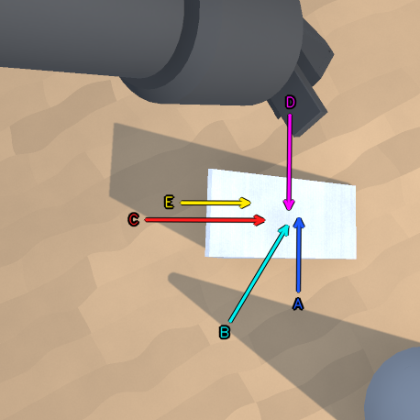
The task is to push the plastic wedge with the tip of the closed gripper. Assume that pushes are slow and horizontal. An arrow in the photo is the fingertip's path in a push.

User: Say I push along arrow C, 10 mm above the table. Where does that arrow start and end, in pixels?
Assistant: From [146, 219] to [262, 220]

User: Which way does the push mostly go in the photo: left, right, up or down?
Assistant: right

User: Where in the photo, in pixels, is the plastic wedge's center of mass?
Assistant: [268, 219]

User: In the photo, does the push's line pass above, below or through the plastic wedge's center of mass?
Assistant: Through it

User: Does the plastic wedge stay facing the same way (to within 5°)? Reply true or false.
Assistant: true
